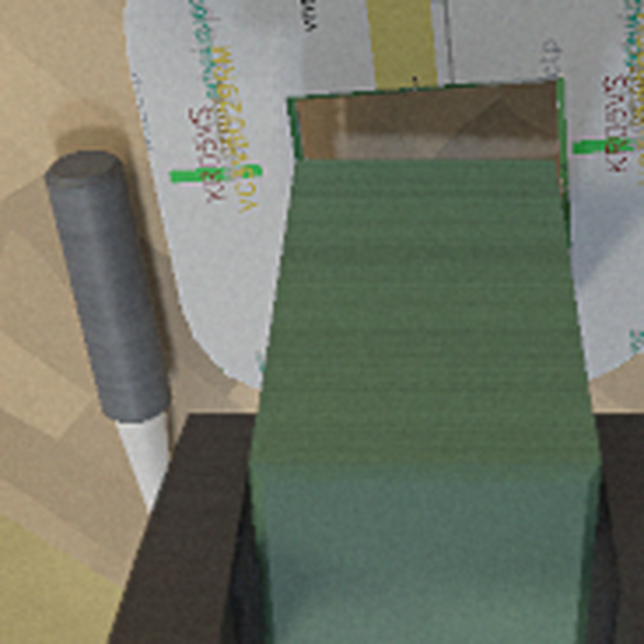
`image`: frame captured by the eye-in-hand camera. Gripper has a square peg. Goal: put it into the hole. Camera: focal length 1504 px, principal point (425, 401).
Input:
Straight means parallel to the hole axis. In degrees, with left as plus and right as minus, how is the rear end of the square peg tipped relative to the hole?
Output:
-2°
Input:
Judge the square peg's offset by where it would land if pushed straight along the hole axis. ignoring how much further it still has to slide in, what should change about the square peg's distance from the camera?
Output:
make it closer
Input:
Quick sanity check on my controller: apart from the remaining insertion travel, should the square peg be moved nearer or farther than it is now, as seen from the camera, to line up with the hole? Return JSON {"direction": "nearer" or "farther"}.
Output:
{"direction": "nearer"}
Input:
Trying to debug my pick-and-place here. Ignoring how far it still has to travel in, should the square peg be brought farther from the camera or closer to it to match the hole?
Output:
Closer
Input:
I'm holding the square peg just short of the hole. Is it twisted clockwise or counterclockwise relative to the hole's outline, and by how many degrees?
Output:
Clockwise, 5 degrees.
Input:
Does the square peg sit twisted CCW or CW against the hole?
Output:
It sits twisted 5° CW.
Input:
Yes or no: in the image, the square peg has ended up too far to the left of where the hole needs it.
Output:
Yes
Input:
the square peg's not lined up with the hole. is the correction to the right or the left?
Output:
to the right
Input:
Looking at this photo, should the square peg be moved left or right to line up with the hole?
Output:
It should be moved right.
